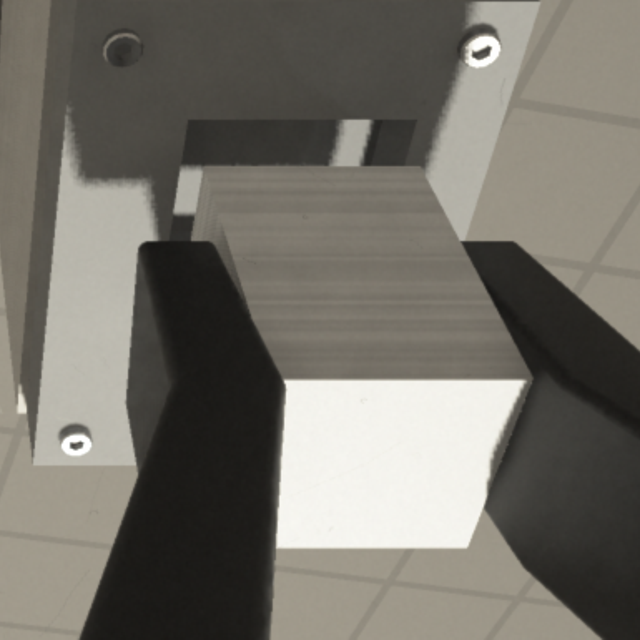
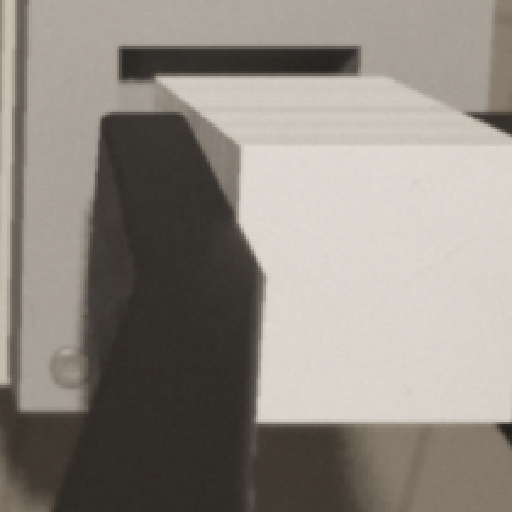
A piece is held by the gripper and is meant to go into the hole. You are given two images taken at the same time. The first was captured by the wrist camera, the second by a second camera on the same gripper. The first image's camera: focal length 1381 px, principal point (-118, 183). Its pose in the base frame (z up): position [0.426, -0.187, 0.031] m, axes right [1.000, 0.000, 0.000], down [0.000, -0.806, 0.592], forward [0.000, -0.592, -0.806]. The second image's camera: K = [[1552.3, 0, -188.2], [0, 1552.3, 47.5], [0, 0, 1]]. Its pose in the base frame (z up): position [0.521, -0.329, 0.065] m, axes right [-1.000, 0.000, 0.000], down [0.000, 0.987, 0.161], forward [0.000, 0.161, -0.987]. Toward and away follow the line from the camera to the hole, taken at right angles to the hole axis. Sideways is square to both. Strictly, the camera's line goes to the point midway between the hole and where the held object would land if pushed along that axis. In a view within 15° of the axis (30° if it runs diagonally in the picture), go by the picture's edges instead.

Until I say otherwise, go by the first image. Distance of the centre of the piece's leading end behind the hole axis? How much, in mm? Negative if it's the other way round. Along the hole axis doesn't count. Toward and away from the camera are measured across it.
-1
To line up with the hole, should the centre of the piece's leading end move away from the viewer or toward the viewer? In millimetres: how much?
Away, 1 mm
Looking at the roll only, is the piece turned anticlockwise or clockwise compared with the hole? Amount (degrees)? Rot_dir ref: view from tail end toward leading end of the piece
0 degrees
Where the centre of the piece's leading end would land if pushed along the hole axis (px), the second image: (243, 170)
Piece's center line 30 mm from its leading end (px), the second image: (365, 275)
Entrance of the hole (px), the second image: (234, 164)
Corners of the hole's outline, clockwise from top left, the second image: (118, 46), (361, 46), (348, 279), (111, 279)
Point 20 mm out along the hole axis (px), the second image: (289, 212)
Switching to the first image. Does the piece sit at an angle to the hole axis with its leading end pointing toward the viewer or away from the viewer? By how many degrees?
0 degrees
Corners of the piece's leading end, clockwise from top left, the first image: (203, 165), (420, 165), (373, 326), (175, 326)
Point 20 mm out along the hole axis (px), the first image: (325, 322)
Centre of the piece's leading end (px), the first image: (292, 249)
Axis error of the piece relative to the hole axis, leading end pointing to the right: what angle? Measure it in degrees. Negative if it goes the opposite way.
0
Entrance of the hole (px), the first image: (282, 210)
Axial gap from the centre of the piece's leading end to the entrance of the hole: 8 mm
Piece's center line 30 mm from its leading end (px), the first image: (365, 443)
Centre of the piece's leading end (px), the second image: (264, 189)
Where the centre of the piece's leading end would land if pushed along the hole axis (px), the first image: (276, 206)
